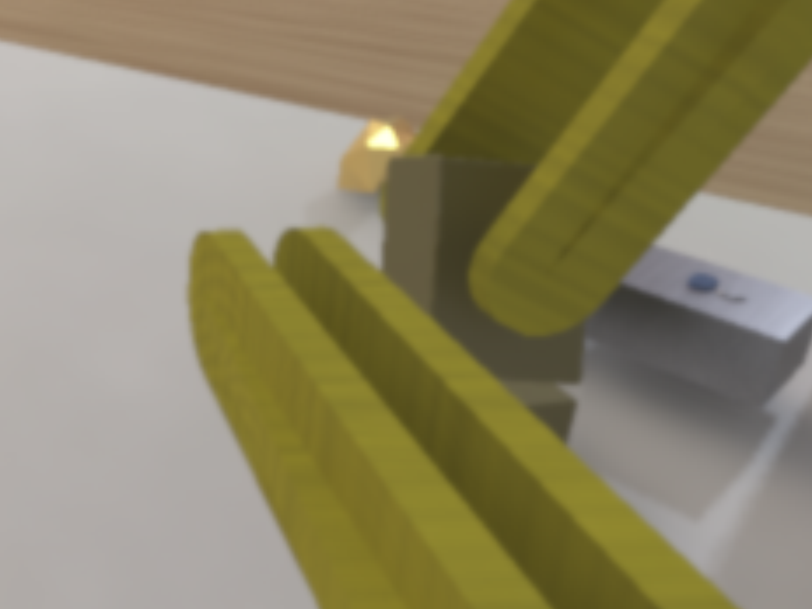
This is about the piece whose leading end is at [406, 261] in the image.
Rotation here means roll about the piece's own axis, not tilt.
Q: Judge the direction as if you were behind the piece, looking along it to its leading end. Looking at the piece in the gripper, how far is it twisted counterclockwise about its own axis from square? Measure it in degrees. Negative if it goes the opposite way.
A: -22.8
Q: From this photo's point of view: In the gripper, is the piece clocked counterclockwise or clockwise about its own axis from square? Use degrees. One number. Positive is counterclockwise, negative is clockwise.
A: 22.8
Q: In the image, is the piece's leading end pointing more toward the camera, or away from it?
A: Toward
